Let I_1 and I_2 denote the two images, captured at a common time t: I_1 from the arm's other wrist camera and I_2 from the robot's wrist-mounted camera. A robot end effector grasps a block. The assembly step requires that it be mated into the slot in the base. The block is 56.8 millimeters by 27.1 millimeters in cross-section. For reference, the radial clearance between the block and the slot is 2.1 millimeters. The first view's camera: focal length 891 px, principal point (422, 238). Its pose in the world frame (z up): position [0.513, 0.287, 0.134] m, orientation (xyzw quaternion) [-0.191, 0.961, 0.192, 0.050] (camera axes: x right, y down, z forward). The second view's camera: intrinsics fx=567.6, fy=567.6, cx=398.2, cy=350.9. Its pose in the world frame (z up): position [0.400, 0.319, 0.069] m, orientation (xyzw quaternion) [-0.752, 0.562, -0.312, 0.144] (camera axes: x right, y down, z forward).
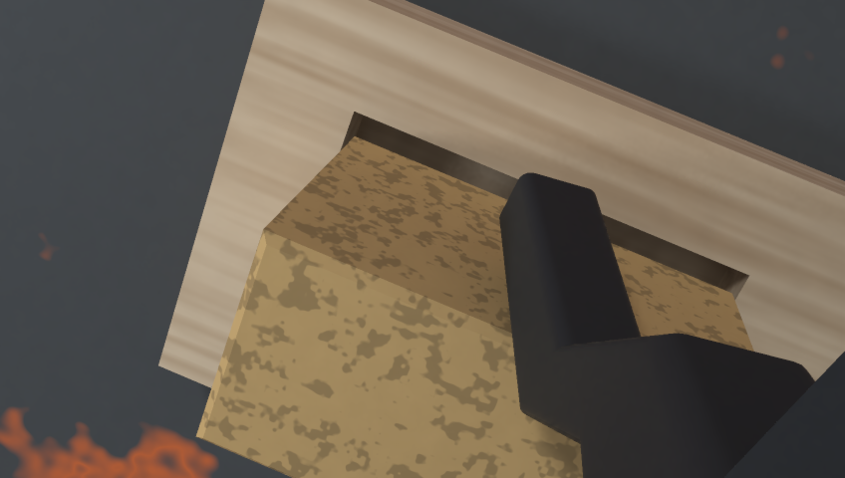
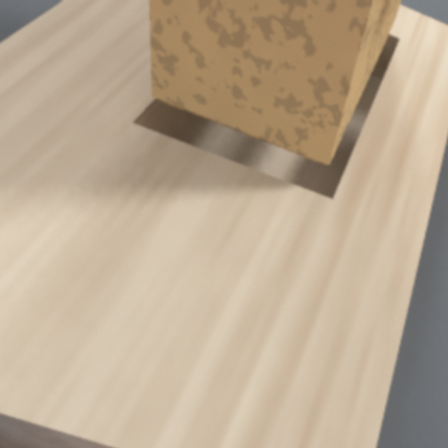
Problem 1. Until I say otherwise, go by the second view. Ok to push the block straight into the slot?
Yes. It's lined up and straight, so guide it straight in.
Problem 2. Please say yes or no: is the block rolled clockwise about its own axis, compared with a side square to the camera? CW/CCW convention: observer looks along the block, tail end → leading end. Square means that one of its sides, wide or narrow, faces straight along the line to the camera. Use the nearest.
Yes
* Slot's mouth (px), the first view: (508, 284)
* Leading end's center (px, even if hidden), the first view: (505, 292)
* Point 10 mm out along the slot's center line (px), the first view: (502, 312)
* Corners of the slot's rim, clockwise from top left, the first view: (354, 111), (749, 275), (651, 443), (290, 291)
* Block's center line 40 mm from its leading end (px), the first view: (474, 446)
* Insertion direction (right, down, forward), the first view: [0.17, -0.35, 0.92]
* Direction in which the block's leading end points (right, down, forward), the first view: [0.17, -0.35, 0.92]
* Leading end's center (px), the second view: (296, 55)
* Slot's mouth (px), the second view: (293, 72)
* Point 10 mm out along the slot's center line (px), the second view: (303, 17)
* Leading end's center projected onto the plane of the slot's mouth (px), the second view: (293, 71)
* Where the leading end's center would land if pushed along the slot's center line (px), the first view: (507, 283)
